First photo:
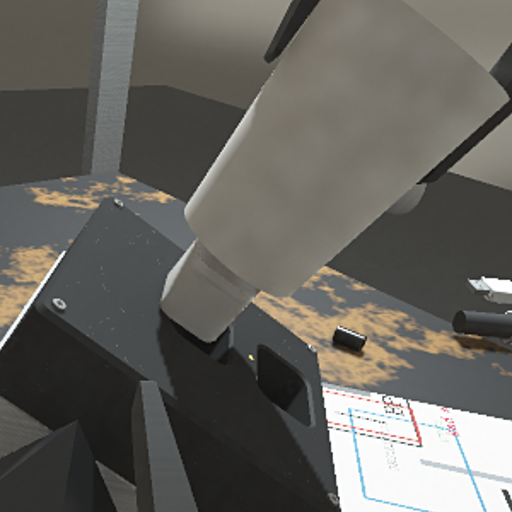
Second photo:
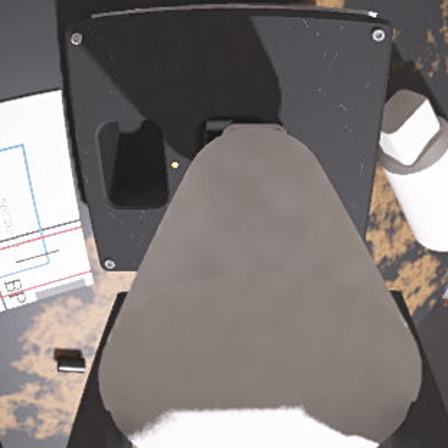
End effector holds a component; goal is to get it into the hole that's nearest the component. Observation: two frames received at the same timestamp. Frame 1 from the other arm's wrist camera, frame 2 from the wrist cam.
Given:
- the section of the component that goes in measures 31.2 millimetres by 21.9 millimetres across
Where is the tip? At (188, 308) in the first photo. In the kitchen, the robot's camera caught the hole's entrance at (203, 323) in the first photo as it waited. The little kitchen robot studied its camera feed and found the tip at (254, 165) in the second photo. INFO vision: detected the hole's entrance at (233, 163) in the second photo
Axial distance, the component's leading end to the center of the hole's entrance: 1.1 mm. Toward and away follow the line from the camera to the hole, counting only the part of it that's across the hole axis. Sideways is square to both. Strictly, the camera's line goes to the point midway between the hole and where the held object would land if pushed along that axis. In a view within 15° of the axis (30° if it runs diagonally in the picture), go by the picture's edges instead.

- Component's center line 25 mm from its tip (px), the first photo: (236, 252)
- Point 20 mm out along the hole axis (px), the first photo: (242, 281)
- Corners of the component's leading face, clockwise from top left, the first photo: (167, 274), (214, 307), (211, 346), (158, 309)
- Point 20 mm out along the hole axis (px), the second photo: (229, 187)
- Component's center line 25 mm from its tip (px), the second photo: (255, 198)
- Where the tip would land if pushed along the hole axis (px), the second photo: (254, 163)
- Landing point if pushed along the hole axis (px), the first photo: (186, 311)

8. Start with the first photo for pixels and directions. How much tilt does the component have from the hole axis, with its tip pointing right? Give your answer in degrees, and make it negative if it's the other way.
2

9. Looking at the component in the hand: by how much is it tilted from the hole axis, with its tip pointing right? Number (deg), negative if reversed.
2

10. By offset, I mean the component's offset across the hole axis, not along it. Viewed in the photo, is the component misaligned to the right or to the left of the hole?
Left

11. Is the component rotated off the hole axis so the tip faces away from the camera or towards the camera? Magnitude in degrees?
1 deg towards

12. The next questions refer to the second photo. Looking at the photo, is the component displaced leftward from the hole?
No

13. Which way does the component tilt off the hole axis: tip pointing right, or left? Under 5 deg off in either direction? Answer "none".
none
